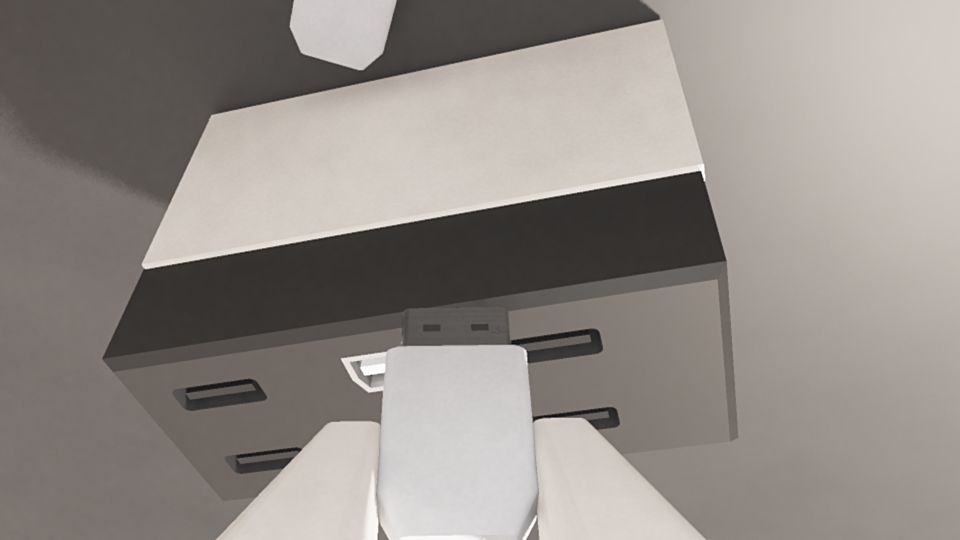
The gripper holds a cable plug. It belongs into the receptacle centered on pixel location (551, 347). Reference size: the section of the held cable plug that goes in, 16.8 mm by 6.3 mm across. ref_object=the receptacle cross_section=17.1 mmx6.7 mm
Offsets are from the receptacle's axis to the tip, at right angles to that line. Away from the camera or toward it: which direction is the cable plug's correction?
Away from the camera.
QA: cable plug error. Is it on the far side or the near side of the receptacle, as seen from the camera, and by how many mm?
Near side, 10.1 mm
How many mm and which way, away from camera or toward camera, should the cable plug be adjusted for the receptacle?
10.1 mm away from the camera.
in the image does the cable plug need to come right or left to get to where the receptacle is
right
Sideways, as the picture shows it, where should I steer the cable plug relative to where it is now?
Further right
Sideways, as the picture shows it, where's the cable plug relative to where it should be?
Too far left
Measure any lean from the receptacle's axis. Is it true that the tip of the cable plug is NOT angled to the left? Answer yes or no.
no
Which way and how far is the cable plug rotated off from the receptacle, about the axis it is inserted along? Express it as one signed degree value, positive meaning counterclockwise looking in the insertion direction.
-15°
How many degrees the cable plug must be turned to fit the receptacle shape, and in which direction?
15° counterclockwise
